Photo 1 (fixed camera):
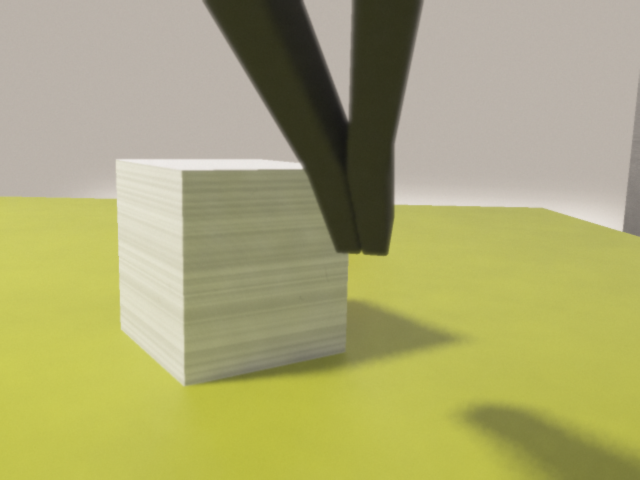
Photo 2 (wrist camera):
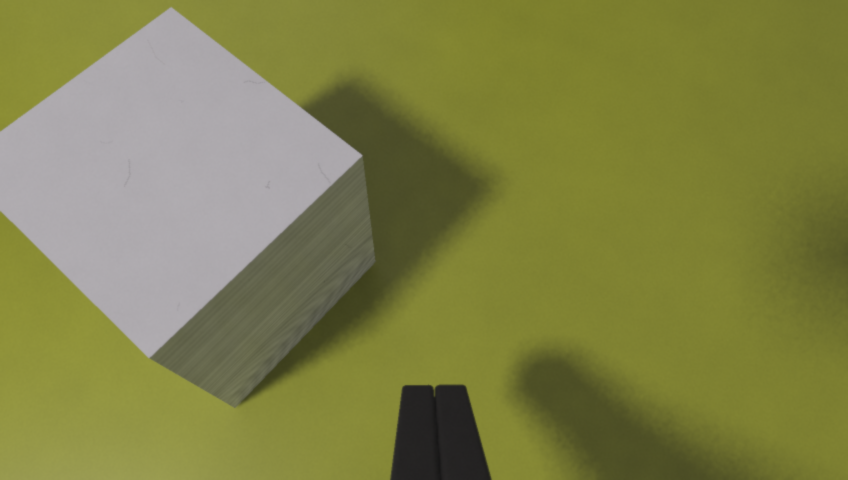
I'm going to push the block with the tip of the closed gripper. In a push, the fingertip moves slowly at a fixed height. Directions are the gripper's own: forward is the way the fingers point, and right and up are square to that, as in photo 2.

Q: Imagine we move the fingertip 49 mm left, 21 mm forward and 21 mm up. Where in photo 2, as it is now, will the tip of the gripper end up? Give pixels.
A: (201, 268)

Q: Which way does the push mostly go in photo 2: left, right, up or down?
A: left

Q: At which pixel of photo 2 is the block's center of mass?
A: (205, 222)

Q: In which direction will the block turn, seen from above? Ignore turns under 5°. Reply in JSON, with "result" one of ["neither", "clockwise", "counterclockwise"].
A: {"result": "clockwise"}
